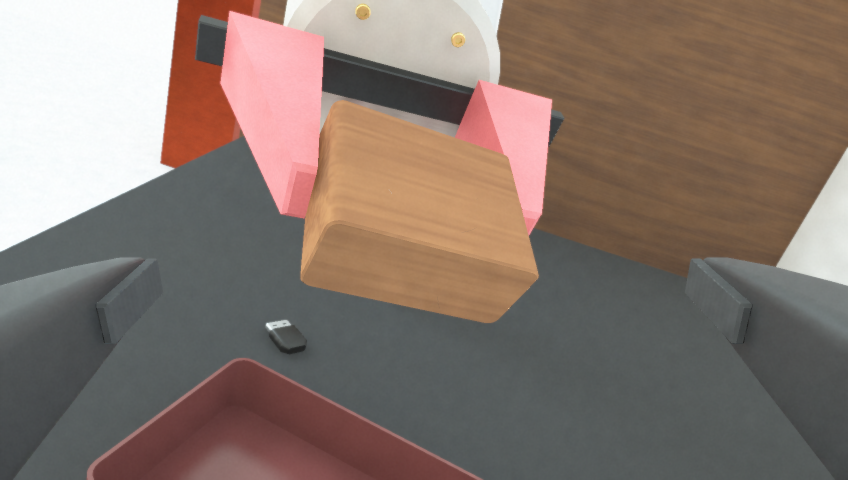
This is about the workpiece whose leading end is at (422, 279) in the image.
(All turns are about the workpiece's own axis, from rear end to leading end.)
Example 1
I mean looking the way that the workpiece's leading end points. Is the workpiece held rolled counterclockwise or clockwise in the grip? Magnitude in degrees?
counterclockwise, 6 deg
